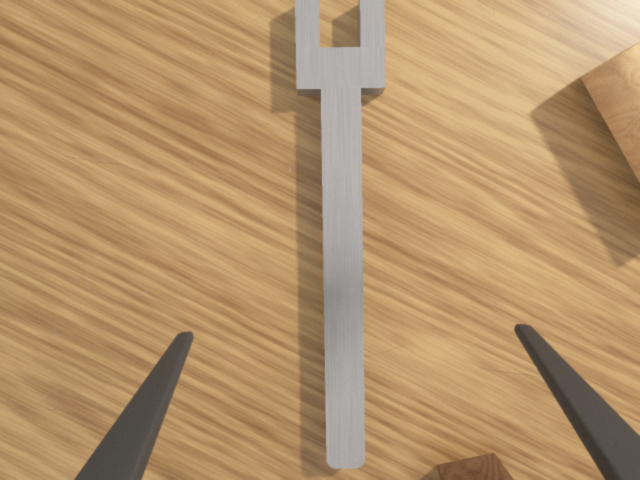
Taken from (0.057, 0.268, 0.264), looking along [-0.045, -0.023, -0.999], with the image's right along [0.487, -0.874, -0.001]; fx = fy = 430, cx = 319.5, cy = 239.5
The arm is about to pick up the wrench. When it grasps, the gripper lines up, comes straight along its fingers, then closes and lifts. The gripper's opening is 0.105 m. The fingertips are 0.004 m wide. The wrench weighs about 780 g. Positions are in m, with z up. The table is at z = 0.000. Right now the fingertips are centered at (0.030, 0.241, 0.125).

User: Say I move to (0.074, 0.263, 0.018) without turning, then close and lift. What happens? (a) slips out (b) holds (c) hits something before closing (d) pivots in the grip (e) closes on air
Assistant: e

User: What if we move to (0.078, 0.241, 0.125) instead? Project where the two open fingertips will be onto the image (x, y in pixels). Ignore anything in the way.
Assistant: (263, 206) and (590, 199)

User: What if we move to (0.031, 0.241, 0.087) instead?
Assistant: (222, 307) and (474, 301)
